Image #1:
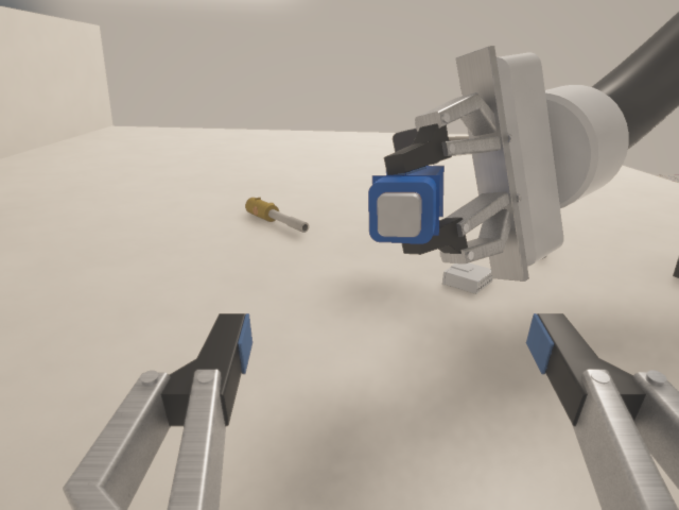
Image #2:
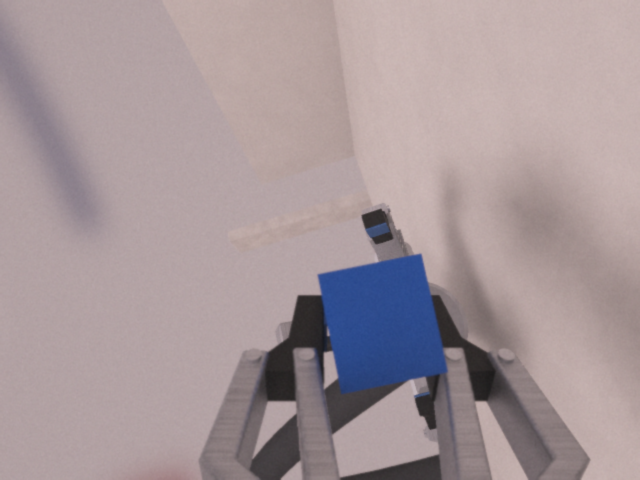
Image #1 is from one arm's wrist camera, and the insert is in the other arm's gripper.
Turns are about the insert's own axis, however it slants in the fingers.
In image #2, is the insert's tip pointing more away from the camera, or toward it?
away

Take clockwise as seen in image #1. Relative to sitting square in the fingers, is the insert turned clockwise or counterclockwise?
clockwise

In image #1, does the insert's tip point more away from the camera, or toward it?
toward

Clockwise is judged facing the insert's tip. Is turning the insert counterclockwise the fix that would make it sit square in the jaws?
yes
